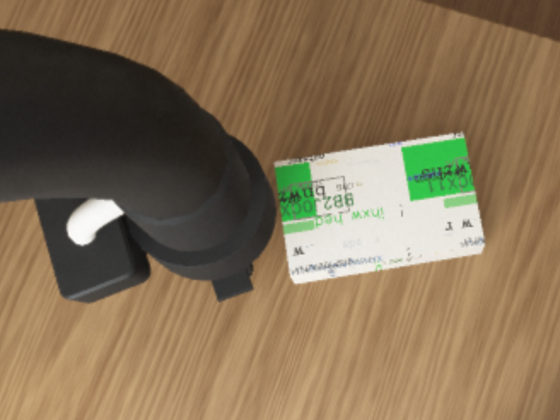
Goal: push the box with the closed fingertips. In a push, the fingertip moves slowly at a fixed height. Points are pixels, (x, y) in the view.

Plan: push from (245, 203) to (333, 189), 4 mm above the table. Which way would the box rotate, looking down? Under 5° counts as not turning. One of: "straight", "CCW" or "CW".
CW
